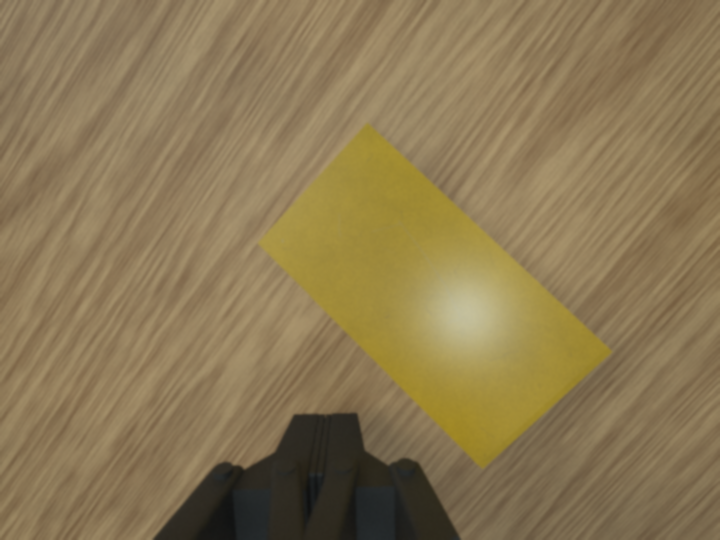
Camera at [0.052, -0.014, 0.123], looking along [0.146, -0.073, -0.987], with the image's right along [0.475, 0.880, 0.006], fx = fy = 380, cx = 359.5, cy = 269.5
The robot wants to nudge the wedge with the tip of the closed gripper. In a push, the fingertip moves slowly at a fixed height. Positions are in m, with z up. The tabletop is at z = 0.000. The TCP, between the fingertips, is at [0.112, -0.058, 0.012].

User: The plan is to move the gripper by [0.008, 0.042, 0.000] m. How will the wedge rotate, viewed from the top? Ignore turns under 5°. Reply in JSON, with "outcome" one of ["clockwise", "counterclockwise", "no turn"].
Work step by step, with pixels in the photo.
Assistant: The push goes from [326, 441] to [455, 402].
In the photo, it goes mostly right.
The center of mass is at [448, 316]. Projected to the push's height, it's at [451, 320].
The push's line passes below the center of mass.
Pushing right, below the center of mass, turns it counterclockwise.
Answer: {"outcome": "counterclockwise"}
